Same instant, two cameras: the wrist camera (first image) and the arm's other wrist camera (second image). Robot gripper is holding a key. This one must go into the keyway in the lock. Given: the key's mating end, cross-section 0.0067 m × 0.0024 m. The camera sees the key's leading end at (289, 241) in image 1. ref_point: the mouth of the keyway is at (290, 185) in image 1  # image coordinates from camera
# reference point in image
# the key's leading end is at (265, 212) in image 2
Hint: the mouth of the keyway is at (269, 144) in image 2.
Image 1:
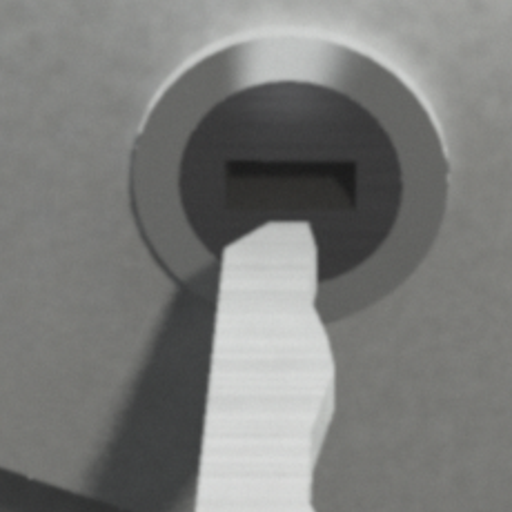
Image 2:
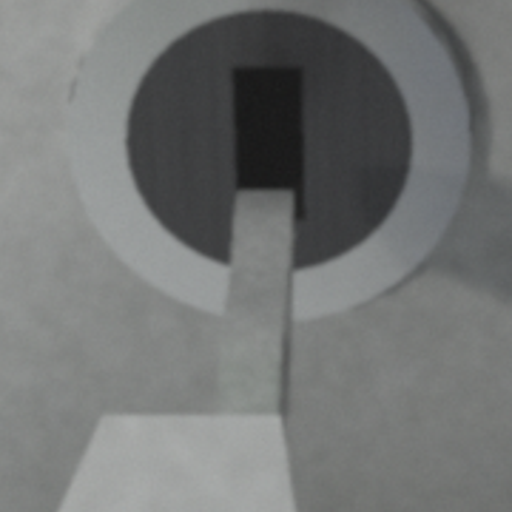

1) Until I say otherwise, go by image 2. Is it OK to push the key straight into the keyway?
Yes. It's lined up and straight, so guide it straight in.
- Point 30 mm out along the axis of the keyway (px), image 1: (270, 479)
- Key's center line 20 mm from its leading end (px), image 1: (275, 440)
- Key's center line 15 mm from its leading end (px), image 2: (253, 397)
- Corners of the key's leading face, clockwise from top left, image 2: (237, 191), (292, 190), (293, 233), (238, 233)
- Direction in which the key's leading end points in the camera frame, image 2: [0.01, -0.65, 0.76]
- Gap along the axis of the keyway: 6.5 mm
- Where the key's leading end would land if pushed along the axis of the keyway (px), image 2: (270, 141)
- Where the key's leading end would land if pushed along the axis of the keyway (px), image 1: (293, 186)
